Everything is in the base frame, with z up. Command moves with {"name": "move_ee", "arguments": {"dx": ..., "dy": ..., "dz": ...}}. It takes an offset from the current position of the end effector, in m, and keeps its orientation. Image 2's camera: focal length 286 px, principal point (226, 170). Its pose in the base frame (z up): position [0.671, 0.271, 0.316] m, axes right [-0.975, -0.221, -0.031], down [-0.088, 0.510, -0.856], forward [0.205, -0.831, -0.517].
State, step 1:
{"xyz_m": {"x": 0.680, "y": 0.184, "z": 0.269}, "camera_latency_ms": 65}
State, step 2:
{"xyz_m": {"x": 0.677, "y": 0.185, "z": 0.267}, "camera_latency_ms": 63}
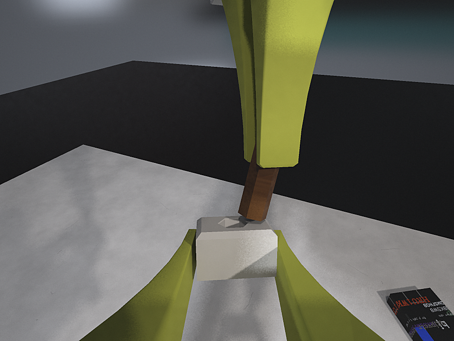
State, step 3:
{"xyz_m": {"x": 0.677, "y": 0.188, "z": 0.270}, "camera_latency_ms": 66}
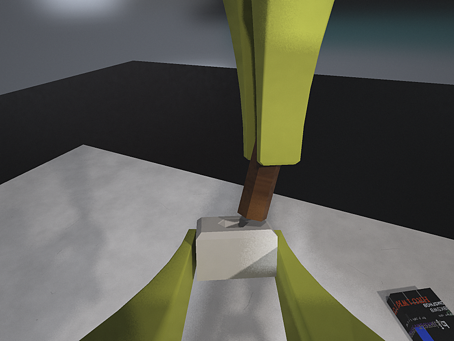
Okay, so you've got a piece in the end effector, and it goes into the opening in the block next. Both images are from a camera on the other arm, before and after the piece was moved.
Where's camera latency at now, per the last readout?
66 ms

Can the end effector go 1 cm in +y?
{"name": "move_ee", "arguments": {"dx": 0.000, "dy": 0.010, "dz": 0.000}}

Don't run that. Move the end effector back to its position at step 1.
{"name": "move_ee", "arguments": {"dx": 0.003, "dy": -0.004, "dz": -0.001}}
